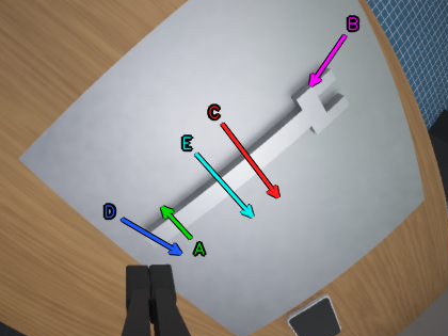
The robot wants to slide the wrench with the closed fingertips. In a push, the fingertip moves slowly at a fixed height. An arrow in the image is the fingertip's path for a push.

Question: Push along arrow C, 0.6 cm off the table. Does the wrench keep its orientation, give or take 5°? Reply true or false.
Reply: false
